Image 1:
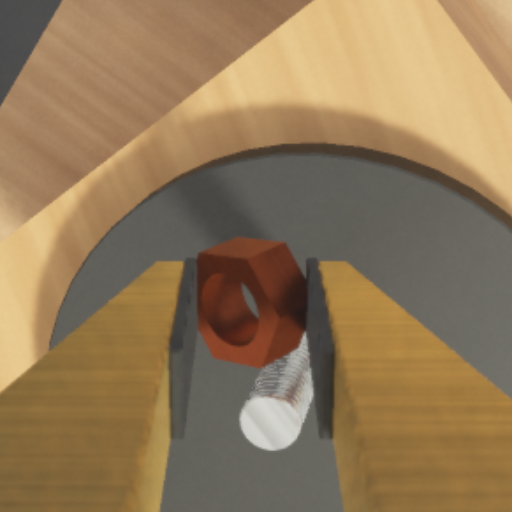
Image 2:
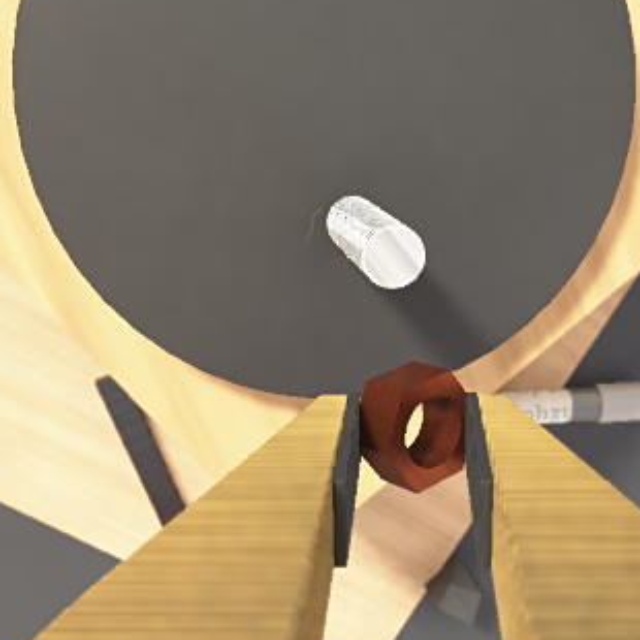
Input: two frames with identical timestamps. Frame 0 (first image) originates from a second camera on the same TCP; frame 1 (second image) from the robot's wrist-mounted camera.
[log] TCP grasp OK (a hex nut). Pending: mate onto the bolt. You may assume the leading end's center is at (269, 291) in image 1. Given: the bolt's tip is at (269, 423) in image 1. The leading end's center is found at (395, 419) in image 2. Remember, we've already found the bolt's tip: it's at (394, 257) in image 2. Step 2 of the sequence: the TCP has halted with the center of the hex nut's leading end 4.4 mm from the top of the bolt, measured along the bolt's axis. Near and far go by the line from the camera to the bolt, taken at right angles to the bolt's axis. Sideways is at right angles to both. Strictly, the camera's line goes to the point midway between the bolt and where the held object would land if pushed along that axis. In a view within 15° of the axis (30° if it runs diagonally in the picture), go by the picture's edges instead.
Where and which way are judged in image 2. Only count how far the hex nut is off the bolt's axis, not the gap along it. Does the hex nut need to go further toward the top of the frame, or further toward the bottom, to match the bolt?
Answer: Further toward the top

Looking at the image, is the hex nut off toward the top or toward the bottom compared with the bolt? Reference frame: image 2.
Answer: It's off toward the bottom of the image.
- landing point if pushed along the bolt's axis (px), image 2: (390, 410)
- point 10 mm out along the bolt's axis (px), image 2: (409, 270)

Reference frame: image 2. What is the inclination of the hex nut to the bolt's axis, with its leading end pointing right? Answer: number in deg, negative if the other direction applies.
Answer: -28.8

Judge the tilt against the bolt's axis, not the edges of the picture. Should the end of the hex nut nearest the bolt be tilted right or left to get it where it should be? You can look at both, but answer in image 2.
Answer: right
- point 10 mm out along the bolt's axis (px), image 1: (255, 455)
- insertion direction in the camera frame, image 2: [-0.22, -0.24, 0.95]
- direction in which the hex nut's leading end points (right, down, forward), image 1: [0.66, -0.24, 0.71]
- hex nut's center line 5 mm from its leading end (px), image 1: (246, 302)

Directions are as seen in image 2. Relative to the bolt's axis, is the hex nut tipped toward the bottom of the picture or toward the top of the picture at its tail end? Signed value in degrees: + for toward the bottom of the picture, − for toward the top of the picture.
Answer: -2.1
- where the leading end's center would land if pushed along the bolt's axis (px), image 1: (275, 280)
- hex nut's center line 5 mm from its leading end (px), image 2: (418, 426)

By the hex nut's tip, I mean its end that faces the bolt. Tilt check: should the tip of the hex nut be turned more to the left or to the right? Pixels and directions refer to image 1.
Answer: left

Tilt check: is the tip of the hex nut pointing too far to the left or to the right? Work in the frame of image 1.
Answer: right
